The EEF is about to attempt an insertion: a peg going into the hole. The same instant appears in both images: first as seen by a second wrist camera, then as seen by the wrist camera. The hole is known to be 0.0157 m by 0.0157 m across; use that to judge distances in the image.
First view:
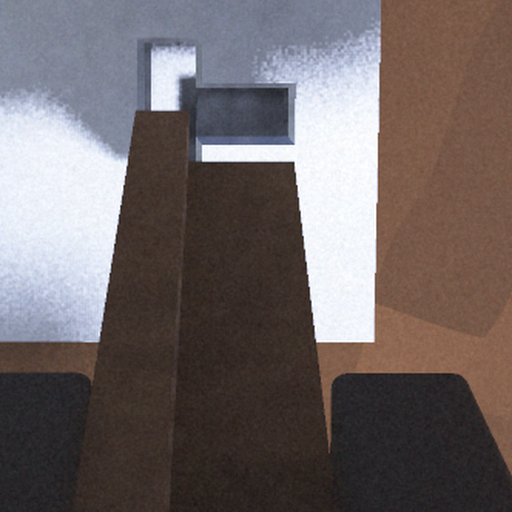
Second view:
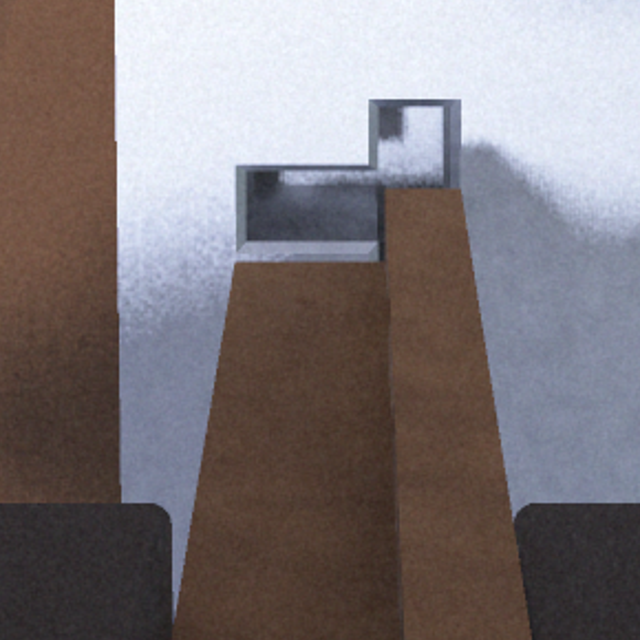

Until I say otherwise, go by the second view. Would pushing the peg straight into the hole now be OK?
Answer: Yes. It's lined up and straight, so push it straight in.
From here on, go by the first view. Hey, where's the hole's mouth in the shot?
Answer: [216, 114]
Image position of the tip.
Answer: [215, 186]
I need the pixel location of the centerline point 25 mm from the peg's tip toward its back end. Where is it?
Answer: [213, 293]
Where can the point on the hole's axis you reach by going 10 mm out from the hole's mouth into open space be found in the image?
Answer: [216, 144]
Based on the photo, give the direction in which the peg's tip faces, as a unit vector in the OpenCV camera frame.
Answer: [0.00, -0.20, 0.98]
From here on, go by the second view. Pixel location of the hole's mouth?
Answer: [347, 209]
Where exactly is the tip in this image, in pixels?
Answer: [347, 297]
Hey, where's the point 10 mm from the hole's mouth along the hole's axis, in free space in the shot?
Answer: [347, 246]
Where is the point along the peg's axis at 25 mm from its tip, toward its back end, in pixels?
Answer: [345, 431]
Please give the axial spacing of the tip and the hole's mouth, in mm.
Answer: 22.1
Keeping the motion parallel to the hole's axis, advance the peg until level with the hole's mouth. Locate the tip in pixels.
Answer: [348, 209]
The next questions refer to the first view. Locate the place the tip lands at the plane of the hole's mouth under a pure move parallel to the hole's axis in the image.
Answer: [215, 114]
